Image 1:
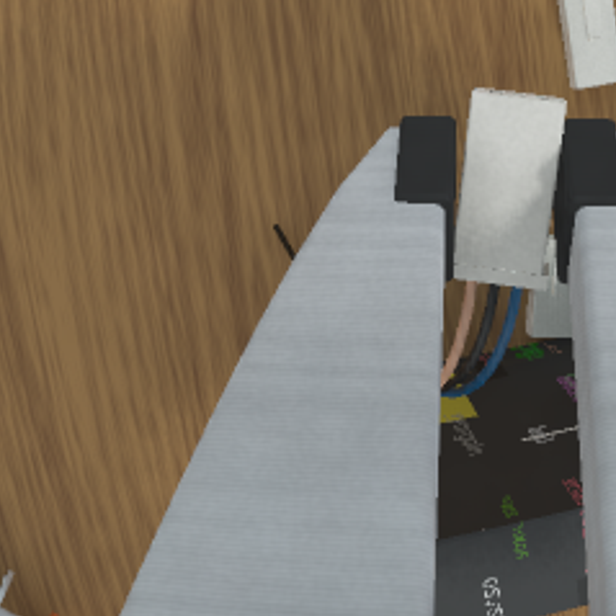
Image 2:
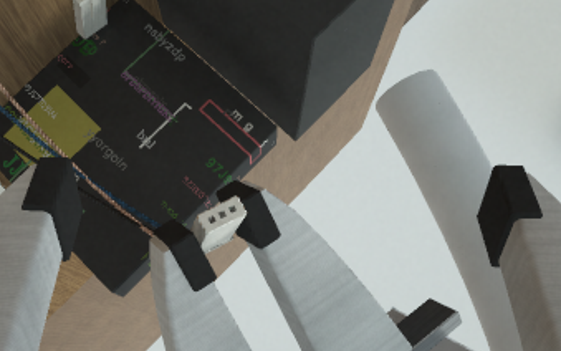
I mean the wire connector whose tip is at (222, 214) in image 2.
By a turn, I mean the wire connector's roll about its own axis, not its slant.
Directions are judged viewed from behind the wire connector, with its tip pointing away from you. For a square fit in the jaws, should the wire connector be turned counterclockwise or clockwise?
clockwise
